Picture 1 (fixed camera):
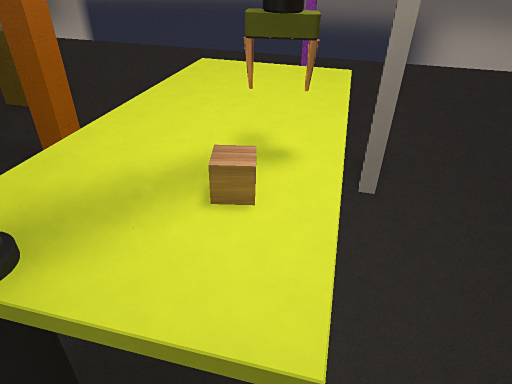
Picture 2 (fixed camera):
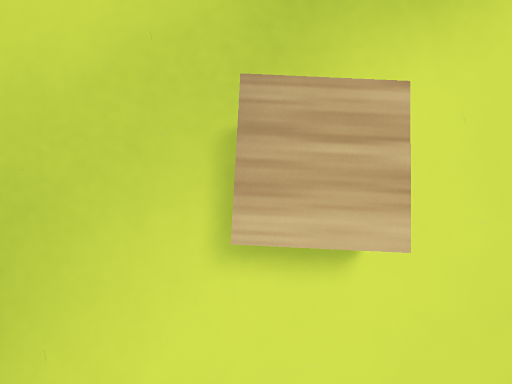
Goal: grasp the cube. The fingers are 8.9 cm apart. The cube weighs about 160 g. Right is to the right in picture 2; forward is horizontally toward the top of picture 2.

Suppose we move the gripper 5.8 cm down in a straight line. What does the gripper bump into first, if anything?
Nothing
